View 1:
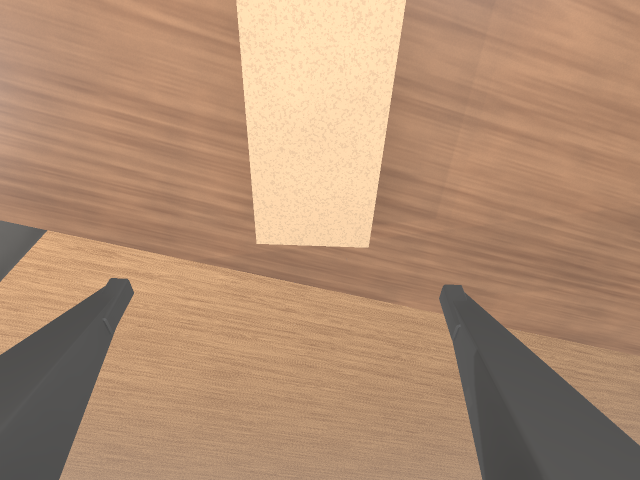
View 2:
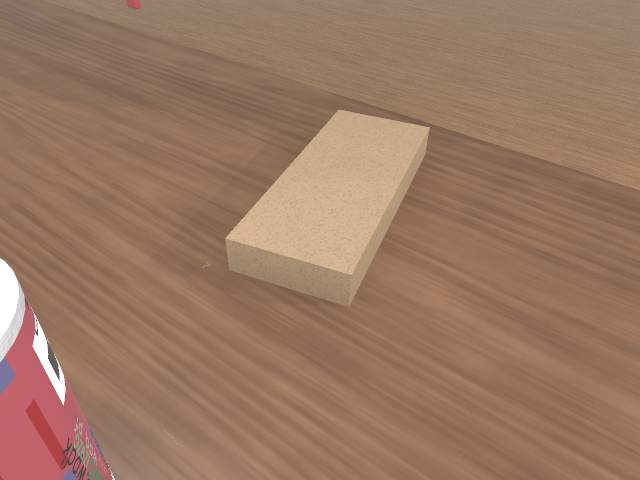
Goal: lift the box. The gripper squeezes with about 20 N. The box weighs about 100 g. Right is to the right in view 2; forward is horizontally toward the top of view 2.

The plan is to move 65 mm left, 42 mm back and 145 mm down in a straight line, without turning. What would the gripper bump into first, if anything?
The box
